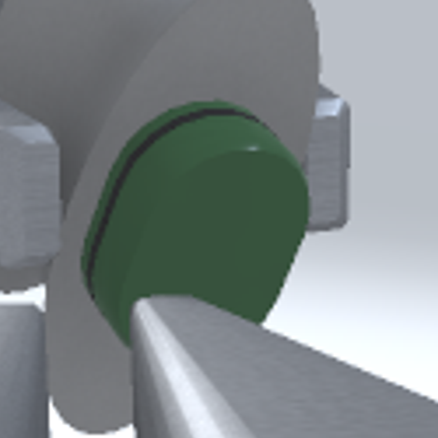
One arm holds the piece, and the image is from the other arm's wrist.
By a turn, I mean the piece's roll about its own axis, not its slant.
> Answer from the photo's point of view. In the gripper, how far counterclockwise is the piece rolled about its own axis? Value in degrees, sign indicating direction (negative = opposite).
-13

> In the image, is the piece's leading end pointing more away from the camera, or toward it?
Toward
